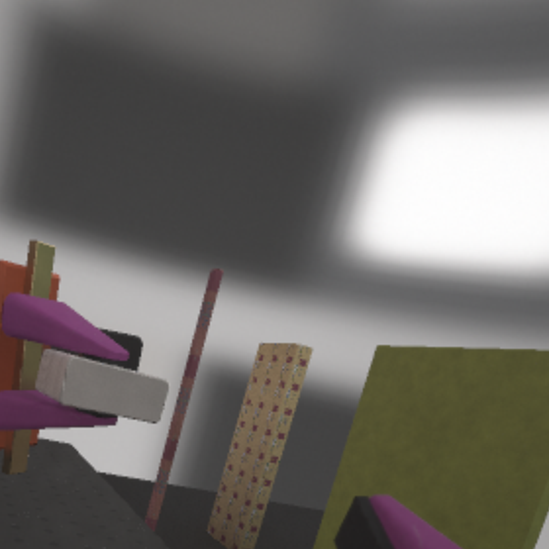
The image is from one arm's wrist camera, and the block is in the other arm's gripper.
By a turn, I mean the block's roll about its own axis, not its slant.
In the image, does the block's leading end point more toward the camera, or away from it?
Toward

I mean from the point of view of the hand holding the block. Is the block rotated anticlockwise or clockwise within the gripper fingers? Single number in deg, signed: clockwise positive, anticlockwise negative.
-6.2
